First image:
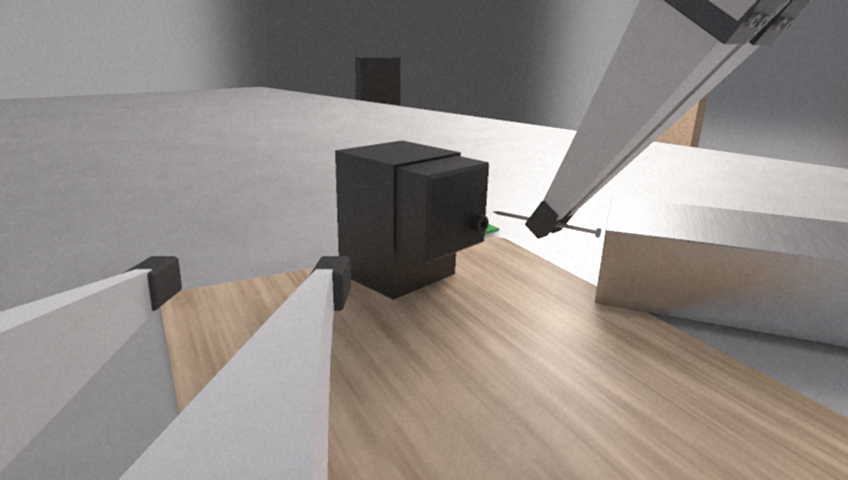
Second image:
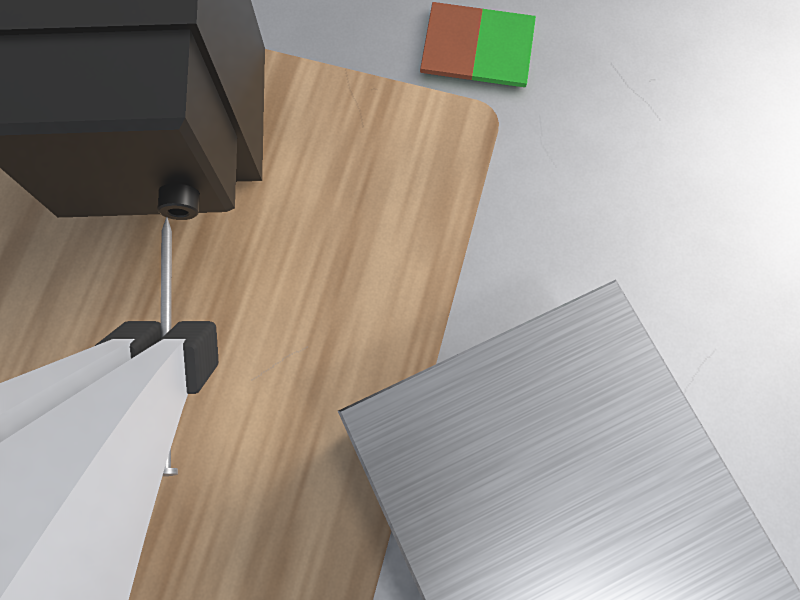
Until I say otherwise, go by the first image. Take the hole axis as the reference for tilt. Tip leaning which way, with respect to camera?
Toward the camera.
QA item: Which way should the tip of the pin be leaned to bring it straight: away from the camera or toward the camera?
The tip should be leaned 3° away from the camera.
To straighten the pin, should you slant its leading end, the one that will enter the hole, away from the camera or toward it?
away
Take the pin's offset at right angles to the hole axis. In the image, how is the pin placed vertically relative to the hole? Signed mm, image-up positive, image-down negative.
+7 mm
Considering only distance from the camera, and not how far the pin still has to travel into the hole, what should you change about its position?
Move it farther from the camera
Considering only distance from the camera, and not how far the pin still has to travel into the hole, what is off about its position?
It is too close to the camera
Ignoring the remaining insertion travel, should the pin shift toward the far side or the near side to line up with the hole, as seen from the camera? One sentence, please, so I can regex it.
It should shift toward the far side.
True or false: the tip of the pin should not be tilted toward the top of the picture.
False
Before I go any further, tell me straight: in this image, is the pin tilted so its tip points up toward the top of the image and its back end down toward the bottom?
No
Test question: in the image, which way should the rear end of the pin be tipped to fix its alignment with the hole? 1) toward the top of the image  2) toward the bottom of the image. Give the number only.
2
